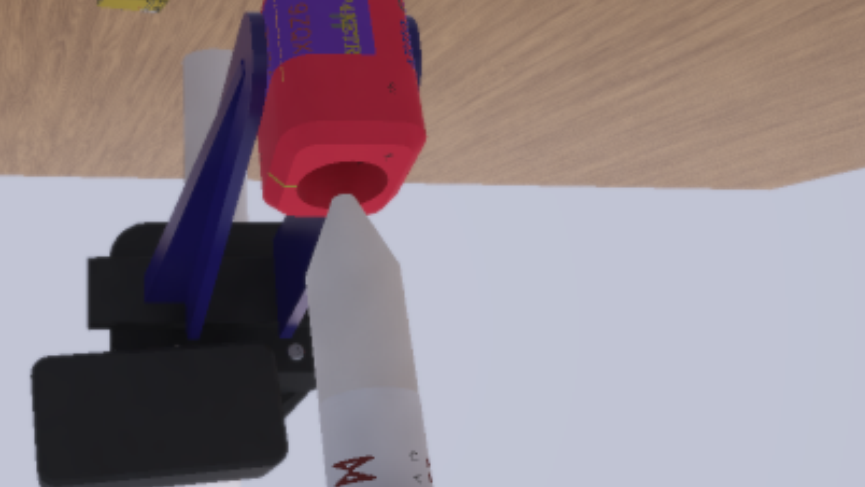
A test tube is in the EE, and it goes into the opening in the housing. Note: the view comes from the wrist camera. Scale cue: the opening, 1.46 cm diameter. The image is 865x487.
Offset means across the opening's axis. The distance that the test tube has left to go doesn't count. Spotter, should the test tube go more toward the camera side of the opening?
No

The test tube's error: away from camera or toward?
Toward the camera.
